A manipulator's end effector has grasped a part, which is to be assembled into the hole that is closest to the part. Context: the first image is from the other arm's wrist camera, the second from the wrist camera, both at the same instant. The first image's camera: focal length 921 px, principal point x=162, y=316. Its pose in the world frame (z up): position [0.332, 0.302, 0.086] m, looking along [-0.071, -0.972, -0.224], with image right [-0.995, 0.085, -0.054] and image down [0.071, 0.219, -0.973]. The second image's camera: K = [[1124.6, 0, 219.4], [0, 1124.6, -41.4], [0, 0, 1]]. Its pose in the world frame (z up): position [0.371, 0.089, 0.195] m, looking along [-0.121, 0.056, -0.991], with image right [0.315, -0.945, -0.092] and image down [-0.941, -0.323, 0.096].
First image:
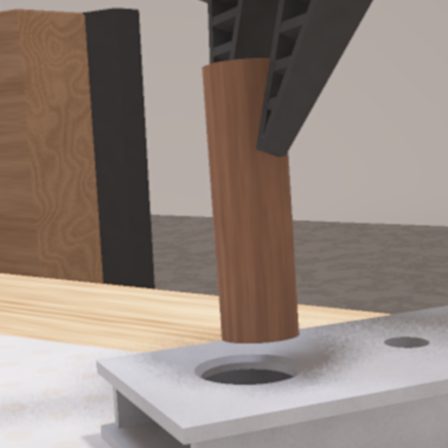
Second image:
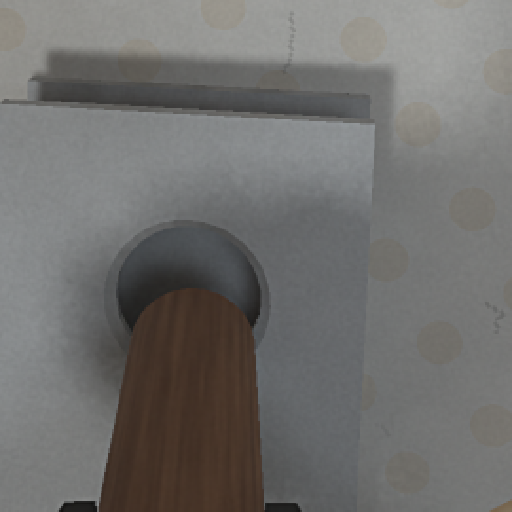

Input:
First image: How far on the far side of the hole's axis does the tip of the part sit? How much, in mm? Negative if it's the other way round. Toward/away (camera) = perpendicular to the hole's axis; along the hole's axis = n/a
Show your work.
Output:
The first image: tip at x=260, y=336, hole at x=248, y=368
The second image: tip at x=192, y=348, hole at x=186, y=301
Let g be the gap along the axis, d the offset away from the first image's camera, and s the offset to the right in the first image
s ≈ 3.1 mm
In the first image it looks 7.9 mm out along the axis: 0.96 g + 0.28 d = 7.9
In the second image it looks 3.0 mm across the axis (right is positive): 0.98 d - 0.21 s = 3.0
Solving: g = 7.1 mm, d = 3.7 mm
Final answer: 3.7

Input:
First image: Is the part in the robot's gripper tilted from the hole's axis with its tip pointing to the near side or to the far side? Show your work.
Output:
If it were straight, the part would be seen about 76° from end-on
It's seen about 80° from end-on
Its rear end leans 80 - 76 = 4° to the far side, so its tip points to the near side
Final answer: near side

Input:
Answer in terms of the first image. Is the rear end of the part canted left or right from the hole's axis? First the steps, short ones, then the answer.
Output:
Tip at x=260, y=336
50 mm back along its center line: x=246, y=132
If it were straight, that would be at x=254, y=131
The difference has a component of 7.3 px left
At about 4.22 px/mm, that's 7.3 / 4.22 = 1.7 mm
Its rear end leans asin(1.7 / 50) = 2° that way, so its tip points right
Final answer: left

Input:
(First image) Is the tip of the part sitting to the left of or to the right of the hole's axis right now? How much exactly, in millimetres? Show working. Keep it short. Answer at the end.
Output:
Tip at x=260, y=336, hole at x=248, y=368
Gap along the axis ≈ 7.2 mm
Pushed straight in, it lands at x=261, y=364
Its miss has a component of 12.7 px right
Scale that way ≈ 4.04 px/mm
Offset = 12.7 / 4.04 = 3.1 mm
Final answer: 3.1 mm right
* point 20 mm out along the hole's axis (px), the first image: x=245, y=289
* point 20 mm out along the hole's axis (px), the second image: x=169, y=357
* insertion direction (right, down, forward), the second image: [0.09, -0.10, 0.99]
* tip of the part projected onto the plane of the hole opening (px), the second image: x=197, y=329
